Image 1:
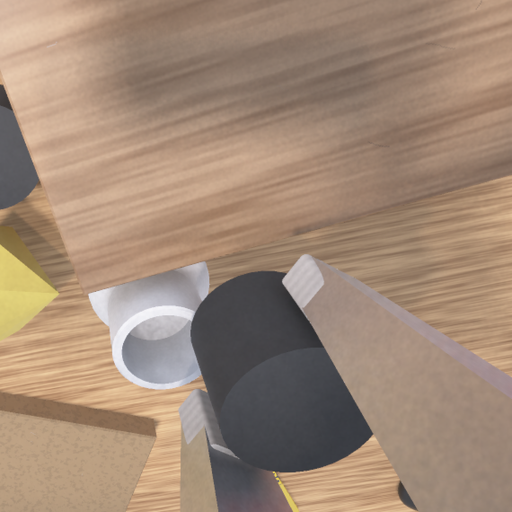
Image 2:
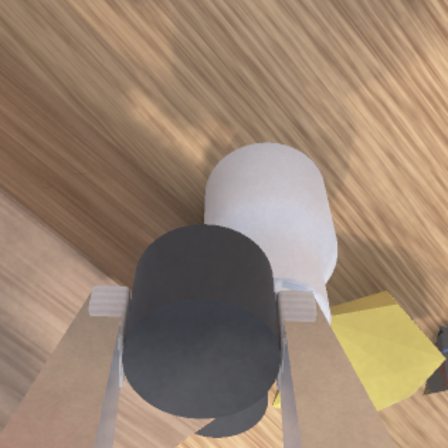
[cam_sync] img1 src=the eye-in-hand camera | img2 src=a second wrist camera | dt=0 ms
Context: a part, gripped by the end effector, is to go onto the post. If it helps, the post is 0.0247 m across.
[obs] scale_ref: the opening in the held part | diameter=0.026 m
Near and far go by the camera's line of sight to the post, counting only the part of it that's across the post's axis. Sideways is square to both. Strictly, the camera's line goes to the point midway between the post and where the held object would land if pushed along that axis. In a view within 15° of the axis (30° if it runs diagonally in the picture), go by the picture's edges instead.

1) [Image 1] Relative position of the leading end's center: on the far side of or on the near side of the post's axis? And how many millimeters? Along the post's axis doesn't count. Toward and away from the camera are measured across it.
0.4 mm to the near side
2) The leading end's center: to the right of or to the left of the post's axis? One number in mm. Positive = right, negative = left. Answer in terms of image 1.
21.4
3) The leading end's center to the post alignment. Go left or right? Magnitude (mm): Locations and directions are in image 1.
21.4 mm left
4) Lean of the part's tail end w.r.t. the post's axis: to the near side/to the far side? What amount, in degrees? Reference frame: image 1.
0 degrees
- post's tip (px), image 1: (164, 350)
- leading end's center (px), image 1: (256, 327)
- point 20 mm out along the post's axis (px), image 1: (182, 419)
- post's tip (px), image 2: (276, 323)
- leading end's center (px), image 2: (204, 281)
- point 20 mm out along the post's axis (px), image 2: (282, 388)
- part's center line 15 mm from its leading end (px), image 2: (202, 328)
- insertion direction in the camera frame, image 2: [-0.01, -0.46, 0.89]
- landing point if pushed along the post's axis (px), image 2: (204, 273)
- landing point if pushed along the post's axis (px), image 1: (252, 319)
